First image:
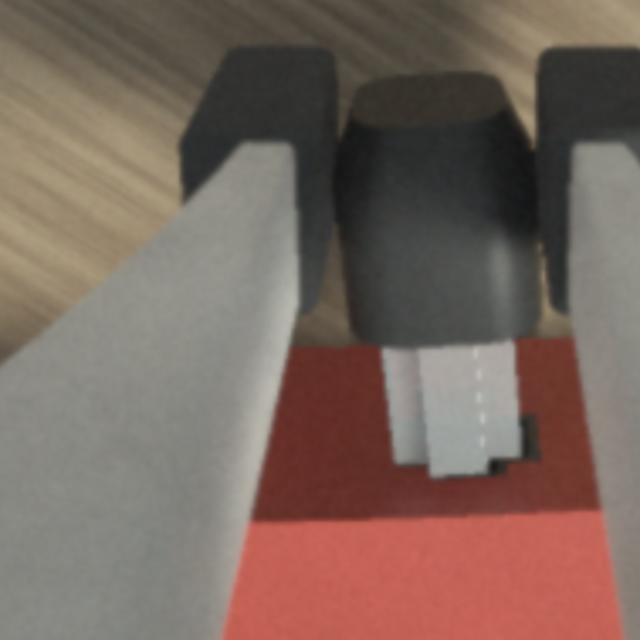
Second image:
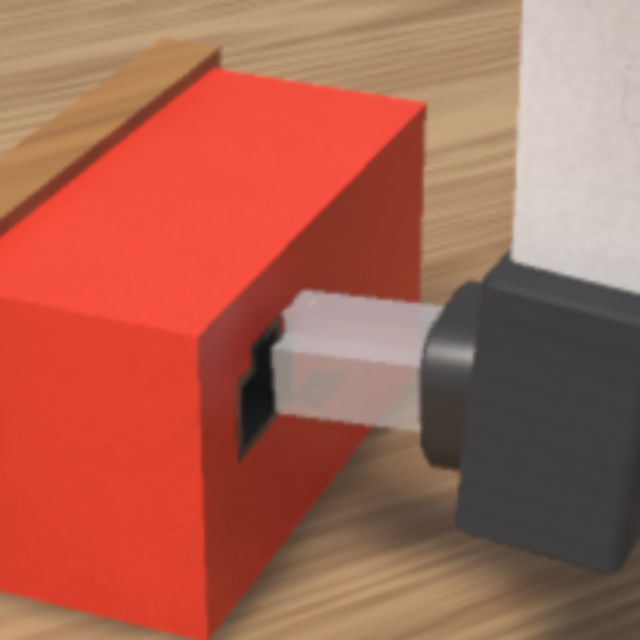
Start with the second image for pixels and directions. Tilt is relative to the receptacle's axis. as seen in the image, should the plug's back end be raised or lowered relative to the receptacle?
it should be lowered.
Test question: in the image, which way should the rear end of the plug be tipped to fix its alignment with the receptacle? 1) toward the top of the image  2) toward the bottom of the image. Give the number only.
2
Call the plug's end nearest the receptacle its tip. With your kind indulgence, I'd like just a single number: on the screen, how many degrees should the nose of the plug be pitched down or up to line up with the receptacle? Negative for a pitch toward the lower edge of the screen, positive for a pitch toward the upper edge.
+4°
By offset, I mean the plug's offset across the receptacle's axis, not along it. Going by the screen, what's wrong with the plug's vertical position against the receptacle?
It's high
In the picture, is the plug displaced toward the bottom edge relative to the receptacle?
No
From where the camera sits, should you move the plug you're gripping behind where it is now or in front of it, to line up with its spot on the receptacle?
Behind
